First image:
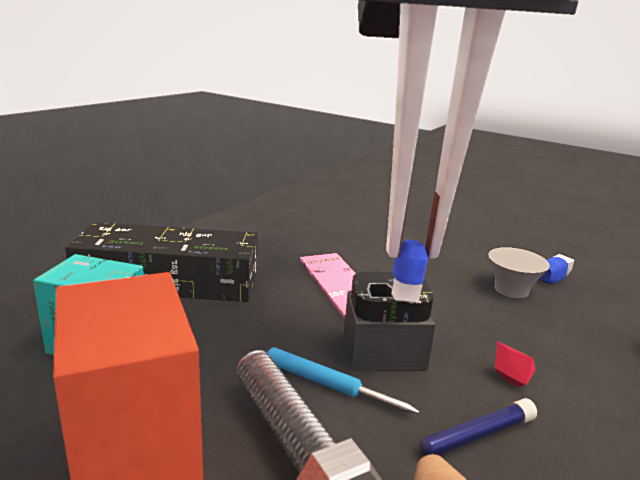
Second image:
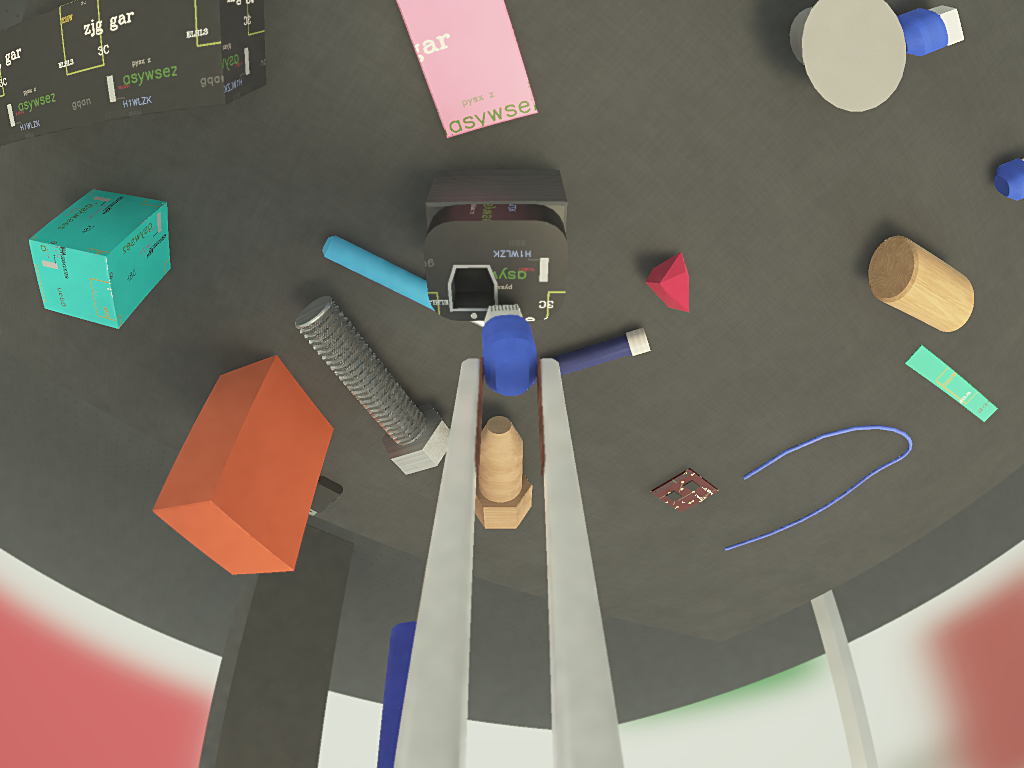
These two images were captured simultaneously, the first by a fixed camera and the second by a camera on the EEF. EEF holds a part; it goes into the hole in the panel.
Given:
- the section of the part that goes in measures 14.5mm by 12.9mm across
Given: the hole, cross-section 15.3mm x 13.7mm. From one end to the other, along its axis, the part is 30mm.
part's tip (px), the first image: [403, 296]
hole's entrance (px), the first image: [381, 290]
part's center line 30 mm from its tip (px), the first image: [414, 243]
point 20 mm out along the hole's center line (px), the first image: [385, 258]
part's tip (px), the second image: [503, 324]
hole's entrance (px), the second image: [472, 288]
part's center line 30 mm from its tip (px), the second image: [512, 378]
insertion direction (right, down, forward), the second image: [0.00, -0.68, 0.74]
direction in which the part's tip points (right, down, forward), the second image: [-0.09, -0.59, 0.81]
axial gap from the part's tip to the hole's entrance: 3 mm
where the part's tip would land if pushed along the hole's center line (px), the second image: [504, 318]
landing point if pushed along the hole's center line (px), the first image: [402, 301]

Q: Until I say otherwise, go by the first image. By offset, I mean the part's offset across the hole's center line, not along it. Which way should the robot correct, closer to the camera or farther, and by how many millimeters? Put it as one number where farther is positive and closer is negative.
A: +9 mm

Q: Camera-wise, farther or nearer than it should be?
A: Nearer

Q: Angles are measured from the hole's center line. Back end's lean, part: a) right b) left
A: a

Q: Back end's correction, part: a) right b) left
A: b

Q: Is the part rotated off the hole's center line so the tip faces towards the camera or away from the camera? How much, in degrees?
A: towards, 8°

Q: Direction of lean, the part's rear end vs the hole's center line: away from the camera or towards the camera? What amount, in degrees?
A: away, 8°

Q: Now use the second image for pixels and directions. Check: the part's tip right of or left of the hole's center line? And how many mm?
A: right, 11 mm

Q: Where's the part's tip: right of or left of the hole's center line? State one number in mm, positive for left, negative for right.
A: -11

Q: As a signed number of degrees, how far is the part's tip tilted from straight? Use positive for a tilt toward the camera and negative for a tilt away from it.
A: -7°

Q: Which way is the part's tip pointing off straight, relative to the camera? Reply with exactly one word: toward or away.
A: away
